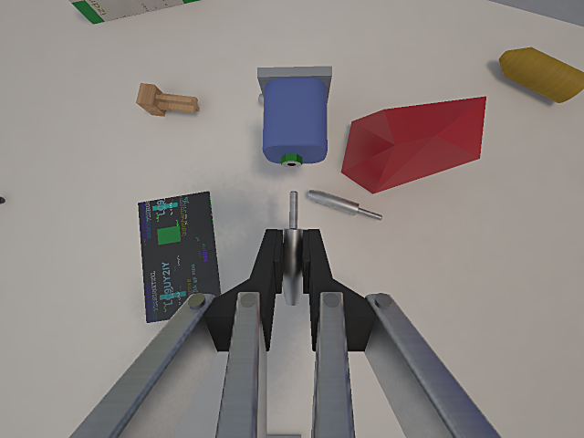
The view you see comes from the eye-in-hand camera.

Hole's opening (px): [291, 164]
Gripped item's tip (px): [293, 191]
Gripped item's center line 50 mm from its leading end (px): [292, 296]
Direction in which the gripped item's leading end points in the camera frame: [0.02, -1.00, 0.02]
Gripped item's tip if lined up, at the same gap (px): [291, 192]
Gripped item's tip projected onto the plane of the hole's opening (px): [294, 162]
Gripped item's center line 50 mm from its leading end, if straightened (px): [293, 300]
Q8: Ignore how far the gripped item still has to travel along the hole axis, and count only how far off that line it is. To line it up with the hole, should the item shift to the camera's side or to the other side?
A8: the other side
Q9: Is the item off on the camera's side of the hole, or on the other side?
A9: the camera's side
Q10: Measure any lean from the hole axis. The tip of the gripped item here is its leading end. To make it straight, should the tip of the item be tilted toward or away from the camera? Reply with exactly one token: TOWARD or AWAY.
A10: AWAY
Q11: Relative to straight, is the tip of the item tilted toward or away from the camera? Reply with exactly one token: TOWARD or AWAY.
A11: TOWARD
